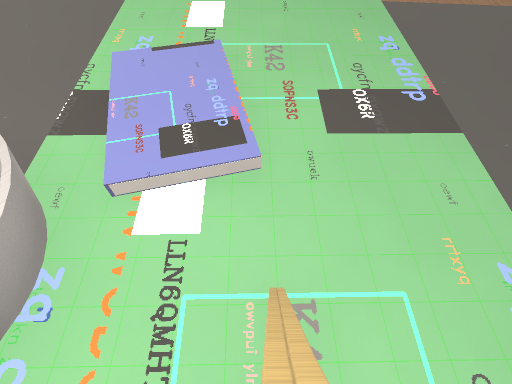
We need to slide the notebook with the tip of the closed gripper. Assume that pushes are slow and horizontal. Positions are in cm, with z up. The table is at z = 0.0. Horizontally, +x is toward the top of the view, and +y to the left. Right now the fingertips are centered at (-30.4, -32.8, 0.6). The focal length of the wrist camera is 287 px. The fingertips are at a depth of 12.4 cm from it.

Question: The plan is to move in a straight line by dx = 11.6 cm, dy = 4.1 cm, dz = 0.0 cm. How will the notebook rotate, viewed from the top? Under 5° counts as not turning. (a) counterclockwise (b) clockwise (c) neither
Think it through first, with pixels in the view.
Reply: The push goes from (276, 292) to (208, 114).
In the view, it goes mostly up.
The center of mass is at (176, 102).
The push's line passes right of the center of mass.
Pushing up, right of the center of mass, turns it counterclockwise.
Answer: a
